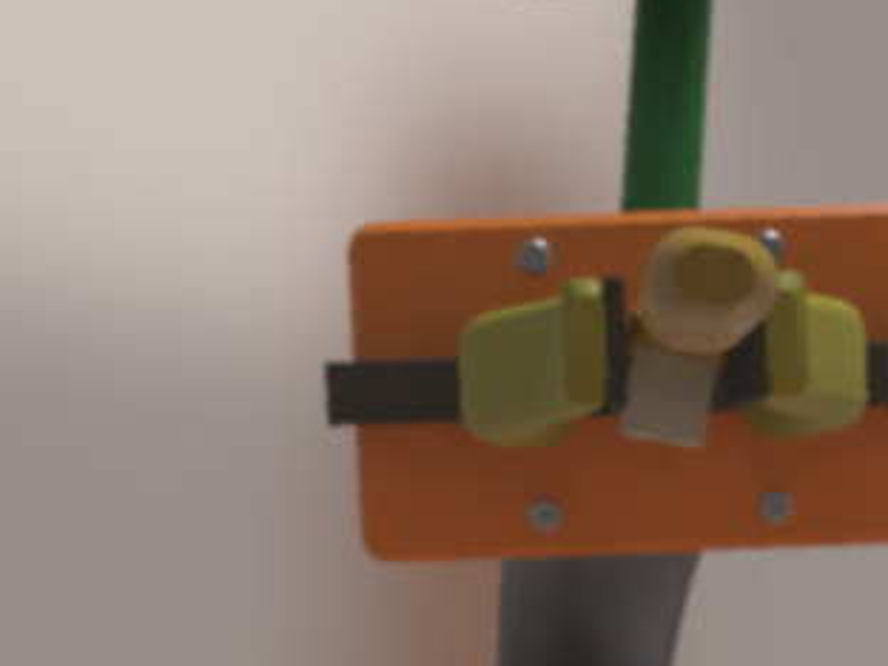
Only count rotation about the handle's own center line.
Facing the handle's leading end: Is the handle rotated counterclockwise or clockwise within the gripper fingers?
clockwise
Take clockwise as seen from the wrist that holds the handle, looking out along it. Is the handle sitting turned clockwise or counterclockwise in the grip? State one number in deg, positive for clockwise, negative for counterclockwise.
-12
